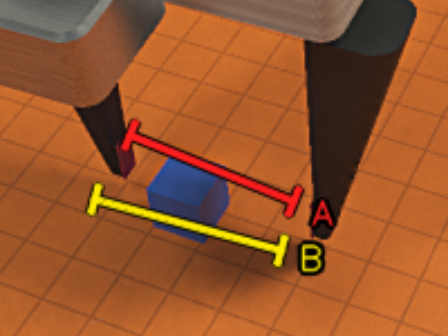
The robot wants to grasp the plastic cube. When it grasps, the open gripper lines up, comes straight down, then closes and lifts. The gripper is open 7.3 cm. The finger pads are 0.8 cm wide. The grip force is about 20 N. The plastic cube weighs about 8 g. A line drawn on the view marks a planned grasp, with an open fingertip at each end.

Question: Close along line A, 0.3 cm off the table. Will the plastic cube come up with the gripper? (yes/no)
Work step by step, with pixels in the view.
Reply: Open fingertips: (130, 135) and (293, 201)
Way in: clear.
Between the pads: nothing. They close 0.6 cm to the side of it.
Answer: no
